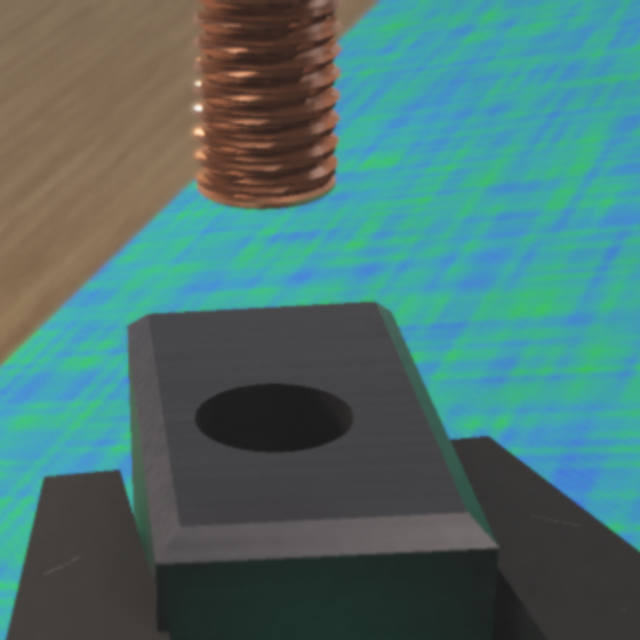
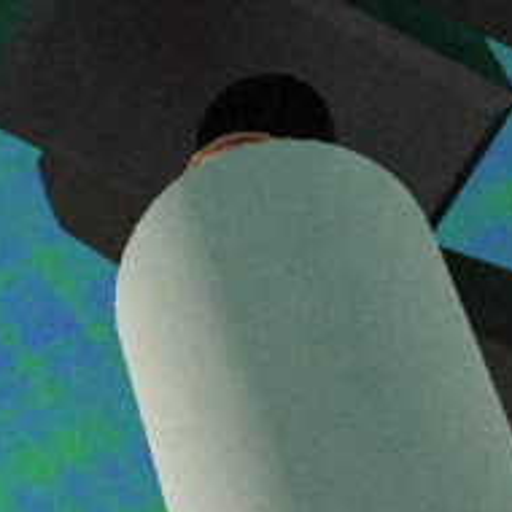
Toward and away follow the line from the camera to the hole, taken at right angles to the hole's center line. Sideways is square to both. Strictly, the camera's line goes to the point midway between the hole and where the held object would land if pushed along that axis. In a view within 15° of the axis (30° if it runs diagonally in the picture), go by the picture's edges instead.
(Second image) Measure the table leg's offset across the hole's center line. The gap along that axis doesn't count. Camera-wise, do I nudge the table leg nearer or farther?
farther
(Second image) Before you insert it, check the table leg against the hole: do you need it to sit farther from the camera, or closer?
Farther
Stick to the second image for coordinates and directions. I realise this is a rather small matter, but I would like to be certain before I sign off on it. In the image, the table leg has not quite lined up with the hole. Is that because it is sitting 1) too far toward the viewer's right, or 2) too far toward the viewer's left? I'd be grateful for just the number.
2
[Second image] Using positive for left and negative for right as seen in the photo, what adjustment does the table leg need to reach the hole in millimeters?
-3 mm
